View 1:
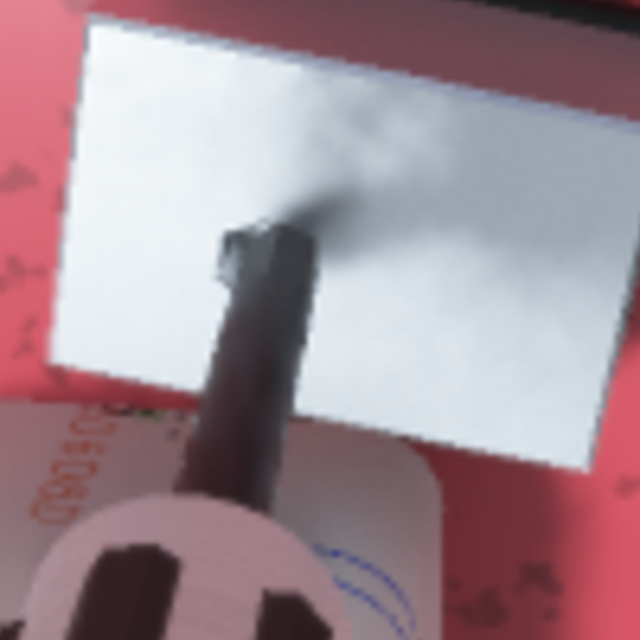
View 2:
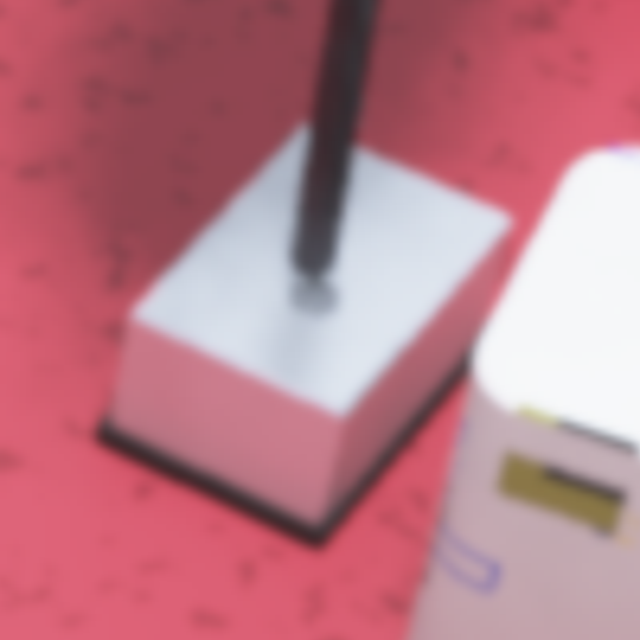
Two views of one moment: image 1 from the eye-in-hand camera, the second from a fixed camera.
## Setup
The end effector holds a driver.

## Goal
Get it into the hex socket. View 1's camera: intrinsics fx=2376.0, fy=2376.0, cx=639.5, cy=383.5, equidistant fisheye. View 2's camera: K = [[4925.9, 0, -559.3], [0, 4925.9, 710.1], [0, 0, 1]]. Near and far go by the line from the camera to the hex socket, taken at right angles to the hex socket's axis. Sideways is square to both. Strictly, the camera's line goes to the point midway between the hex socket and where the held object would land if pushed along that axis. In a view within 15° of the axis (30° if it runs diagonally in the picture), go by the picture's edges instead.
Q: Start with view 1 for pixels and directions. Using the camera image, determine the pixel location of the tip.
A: (283, 257)
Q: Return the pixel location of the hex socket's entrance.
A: (258, 264)
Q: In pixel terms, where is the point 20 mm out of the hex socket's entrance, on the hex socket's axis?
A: (210, 385)
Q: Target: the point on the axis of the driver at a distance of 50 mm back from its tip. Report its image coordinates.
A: (199, 592)
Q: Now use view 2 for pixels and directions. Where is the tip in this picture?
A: (311, 267)
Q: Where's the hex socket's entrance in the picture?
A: (315, 298)
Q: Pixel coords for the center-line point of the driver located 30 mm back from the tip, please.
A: (343, 70)
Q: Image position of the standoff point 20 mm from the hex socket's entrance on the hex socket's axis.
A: (341, 177)
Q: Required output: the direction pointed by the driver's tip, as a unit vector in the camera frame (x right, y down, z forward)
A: [-0.01, 0.73, 0.68]
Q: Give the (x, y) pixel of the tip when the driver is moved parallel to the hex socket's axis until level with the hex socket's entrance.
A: (308, 282)
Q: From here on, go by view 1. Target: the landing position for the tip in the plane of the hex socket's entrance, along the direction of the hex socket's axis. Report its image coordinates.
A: (288, 243)
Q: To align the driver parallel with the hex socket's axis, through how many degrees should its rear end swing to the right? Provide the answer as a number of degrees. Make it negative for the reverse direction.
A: -2.6
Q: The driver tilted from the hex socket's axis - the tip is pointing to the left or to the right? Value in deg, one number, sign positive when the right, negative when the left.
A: -2.6
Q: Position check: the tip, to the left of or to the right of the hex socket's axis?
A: right
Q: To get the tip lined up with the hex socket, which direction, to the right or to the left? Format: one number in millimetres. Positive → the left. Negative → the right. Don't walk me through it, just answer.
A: +1.5
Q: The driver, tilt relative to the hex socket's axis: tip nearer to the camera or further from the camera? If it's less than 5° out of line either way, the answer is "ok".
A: ok
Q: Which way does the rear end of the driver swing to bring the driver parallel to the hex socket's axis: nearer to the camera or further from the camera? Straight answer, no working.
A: further
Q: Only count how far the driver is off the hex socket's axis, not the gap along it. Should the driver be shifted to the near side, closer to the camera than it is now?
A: No
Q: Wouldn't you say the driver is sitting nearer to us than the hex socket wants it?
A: Yes
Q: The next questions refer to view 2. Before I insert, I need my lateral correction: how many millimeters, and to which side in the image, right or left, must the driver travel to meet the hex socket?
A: 1.4 mm, right
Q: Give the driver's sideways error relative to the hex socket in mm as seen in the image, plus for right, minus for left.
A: -1.4 mm
